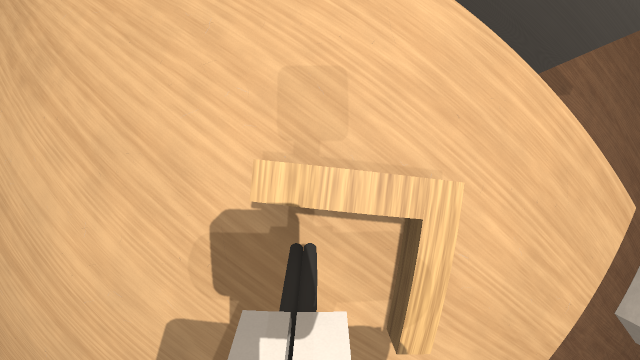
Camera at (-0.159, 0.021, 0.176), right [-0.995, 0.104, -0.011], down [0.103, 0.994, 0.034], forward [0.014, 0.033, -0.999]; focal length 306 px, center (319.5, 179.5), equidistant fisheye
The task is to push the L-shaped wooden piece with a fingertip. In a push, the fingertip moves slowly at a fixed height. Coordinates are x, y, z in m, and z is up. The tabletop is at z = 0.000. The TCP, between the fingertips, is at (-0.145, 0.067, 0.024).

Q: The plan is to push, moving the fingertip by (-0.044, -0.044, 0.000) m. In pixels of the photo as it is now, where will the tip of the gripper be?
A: (382, 168)

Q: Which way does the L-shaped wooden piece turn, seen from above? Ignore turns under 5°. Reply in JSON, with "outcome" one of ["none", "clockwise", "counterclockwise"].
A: {"outcome": "clockwise"}

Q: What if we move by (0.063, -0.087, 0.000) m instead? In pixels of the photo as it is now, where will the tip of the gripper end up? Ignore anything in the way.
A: (174, 111)

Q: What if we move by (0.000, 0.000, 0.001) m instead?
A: (304, 262)
